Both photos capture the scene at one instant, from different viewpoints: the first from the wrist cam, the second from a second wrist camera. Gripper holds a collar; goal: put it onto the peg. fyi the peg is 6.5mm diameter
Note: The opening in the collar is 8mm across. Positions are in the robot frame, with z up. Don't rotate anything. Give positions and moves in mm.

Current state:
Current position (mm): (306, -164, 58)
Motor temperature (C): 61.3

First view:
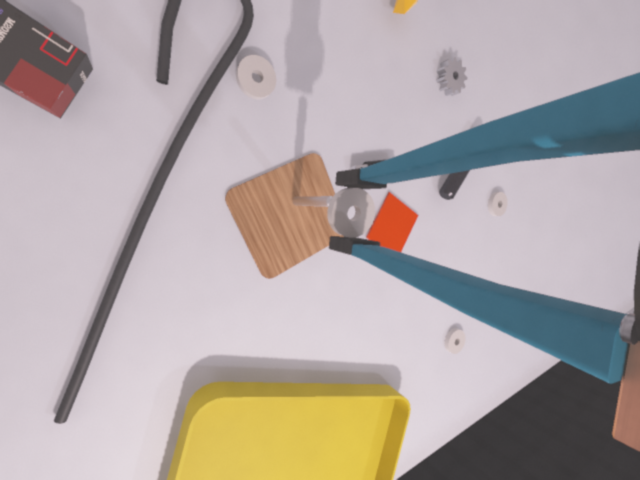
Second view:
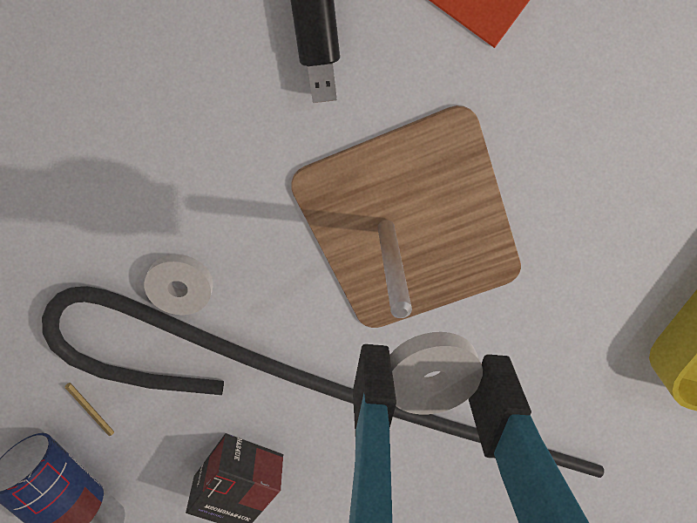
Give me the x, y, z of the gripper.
(306, -164, 58)
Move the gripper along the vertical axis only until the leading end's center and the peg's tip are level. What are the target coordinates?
(306, -164, 37)
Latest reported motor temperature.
61.3 C
